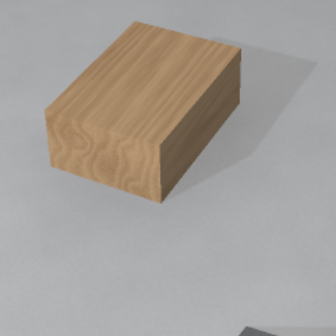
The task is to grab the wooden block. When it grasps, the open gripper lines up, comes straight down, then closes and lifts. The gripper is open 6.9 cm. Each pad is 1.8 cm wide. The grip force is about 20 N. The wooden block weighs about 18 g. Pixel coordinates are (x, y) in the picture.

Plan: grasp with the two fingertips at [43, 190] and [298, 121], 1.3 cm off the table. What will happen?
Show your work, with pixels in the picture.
Way in: clear.
The fingers overlap it by 0.6 cm from their tips.
They only catch its edge, so the first finger pushes it aside.
Answer: A finger catches its edge, and pushes it aside.
